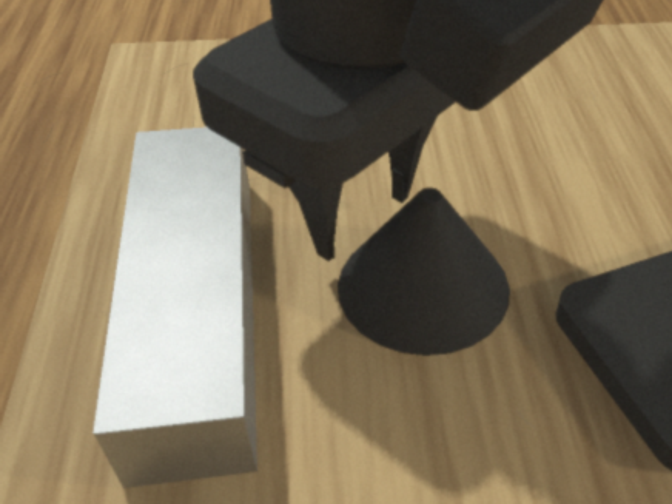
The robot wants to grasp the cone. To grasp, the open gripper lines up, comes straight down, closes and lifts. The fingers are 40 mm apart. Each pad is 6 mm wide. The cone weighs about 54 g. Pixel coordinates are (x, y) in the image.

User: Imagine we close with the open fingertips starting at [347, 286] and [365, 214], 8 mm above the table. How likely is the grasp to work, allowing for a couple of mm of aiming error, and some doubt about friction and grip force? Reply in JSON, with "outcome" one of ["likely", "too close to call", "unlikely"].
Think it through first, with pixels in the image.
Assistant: Way in: a finger hits the cone at [354, 284].
Answer: {"outcome": "unlikely"}
